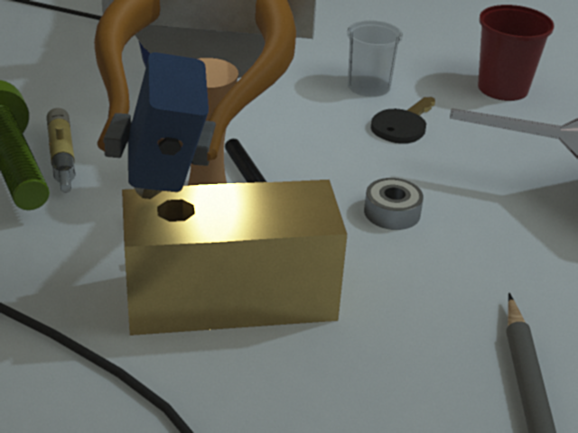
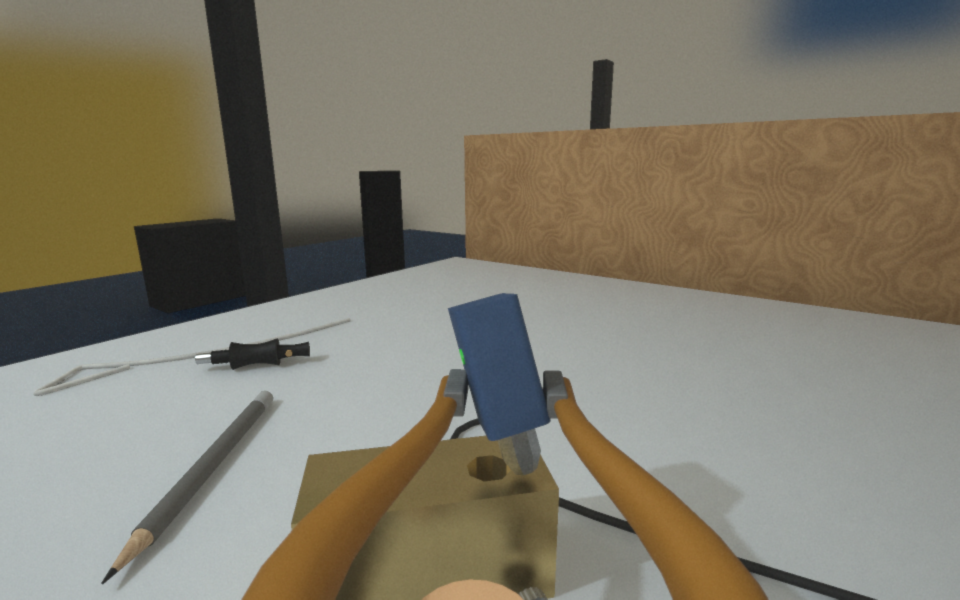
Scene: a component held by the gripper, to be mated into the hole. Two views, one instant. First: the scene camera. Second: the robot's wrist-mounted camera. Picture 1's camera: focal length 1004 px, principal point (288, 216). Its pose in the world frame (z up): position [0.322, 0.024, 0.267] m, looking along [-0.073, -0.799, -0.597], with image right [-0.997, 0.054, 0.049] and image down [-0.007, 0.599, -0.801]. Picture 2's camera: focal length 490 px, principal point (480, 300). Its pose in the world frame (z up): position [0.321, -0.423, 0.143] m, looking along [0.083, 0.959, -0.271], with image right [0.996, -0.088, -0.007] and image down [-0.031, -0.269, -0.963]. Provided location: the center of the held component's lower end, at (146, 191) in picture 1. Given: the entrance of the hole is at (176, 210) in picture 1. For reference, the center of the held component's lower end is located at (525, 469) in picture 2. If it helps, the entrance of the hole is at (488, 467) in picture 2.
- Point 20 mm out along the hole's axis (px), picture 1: (175, 165)
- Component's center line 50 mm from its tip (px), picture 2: (485, 321)
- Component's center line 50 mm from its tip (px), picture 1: (174, 97)
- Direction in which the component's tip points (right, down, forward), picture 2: [0.26, 0.96, 0.06]
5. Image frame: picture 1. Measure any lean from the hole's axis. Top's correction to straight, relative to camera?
14° away from the camera.
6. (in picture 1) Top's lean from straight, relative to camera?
14° toward the camera.
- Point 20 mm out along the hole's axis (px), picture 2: (488, 414)
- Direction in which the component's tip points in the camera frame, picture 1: [-0.29, 0.62, 0.73]
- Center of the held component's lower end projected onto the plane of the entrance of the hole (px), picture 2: (525, 478)
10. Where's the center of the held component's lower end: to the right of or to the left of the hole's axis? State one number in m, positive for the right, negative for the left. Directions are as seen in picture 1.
-0.0109
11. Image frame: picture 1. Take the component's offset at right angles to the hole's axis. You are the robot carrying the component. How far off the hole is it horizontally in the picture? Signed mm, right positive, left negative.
-10.9 mm
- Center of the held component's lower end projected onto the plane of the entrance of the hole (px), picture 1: (146, 198)
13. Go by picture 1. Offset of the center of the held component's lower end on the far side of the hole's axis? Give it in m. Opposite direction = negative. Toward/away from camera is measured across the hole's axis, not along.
0.0079
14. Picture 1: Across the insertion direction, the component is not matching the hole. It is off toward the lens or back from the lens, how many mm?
Back from the lens, 7.9 mm.
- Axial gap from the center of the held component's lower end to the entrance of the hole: 0.0034 m
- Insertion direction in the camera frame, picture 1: [-0.05, 0.80, 0.60]
